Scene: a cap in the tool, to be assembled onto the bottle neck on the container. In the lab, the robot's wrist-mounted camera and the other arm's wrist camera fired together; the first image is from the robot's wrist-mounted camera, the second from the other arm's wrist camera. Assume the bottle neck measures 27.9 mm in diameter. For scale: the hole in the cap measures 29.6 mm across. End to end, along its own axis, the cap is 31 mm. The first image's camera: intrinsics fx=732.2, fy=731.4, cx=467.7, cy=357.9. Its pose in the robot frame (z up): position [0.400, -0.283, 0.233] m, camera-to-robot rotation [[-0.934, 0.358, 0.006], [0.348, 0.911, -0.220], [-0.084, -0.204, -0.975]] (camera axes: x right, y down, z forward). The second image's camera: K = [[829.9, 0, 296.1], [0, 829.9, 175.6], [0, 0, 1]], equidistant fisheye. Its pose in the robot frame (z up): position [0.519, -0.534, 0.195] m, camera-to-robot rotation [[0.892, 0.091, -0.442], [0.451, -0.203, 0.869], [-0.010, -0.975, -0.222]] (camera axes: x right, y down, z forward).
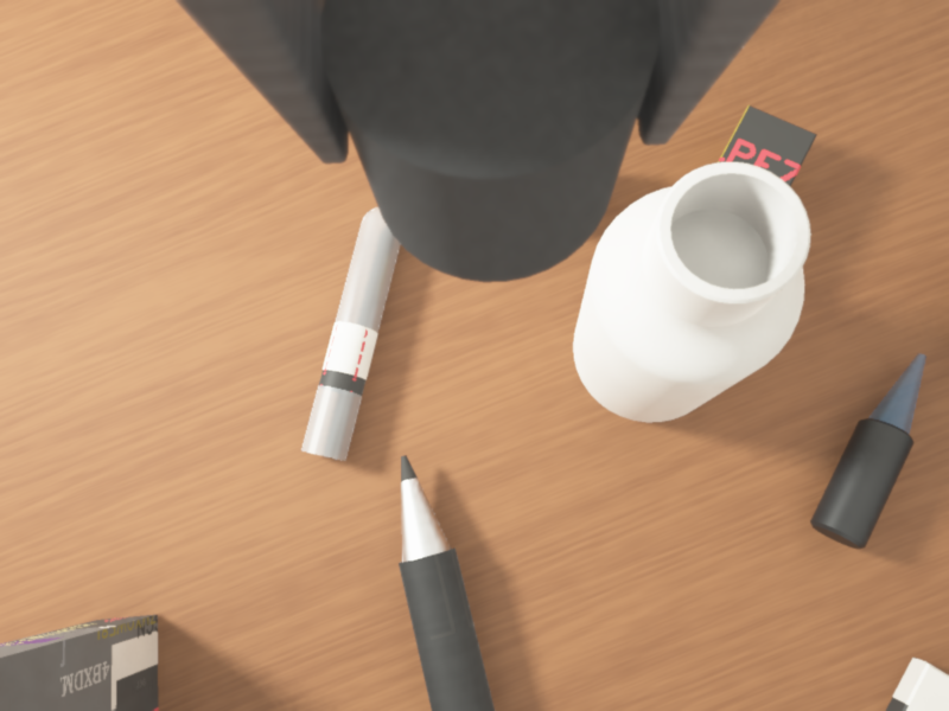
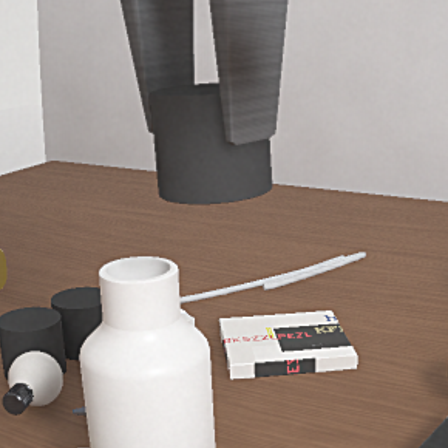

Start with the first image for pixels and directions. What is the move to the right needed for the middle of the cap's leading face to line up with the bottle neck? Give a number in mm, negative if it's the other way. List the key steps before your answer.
Bottom at (492, 168), bottle neck at (733, 230)
Gap along the axis ≈ 35.0 mm
Pushed straight on, it lands at (502, 252)
Its miss has a component of 213.7 px to the left
Scale that way ≈ 5.4 px/mm
Offset = 213.7 / 5.4 = 39.6 mm
Final answer: +39.6
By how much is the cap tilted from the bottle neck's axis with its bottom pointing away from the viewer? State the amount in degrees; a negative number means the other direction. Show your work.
If it were straight, the cap would be seen about 26° from end-on
It's seen about 28° from end-on
Its upper end leans 28 - 26 = 2° away from the viewer, so its bottom points toward the viewer
Final answer: -2
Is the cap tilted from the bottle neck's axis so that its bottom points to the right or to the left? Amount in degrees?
2 deg left
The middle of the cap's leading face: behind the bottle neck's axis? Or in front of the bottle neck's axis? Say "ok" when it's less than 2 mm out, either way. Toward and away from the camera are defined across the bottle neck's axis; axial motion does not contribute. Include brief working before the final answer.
The first image: bottom at (492, 168), bottle neck at (733, 230)
The second image: bottom at (215, 190), bottle neck at (138, 268)
Let g be the gap along the axis, d the offset away from the first image's camera, and s the offset to the right in the first image
s ≈ -39.6 mm
In the first image it looks -10.1 mm out along the axis: 0.44 g + 0.86 d + 0.28 s = -10.1
In the second image it looks 21.8 mm out along the axis: 0.95 g - 0.07 d + 0.32 s = 21.8
Solving: g = 35.0 mm, d = -16.8 mm
Final answer: In front
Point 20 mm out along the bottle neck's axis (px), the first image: (767, 183)
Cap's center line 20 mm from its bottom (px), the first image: (490, 86)
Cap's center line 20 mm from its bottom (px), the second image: (210, 125)
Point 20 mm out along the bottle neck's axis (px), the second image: (134, 213)
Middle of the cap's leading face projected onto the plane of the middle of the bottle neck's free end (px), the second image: (219, 299)
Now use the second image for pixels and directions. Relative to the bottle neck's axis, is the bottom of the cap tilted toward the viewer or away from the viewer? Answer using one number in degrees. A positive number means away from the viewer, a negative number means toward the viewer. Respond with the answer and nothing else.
-1
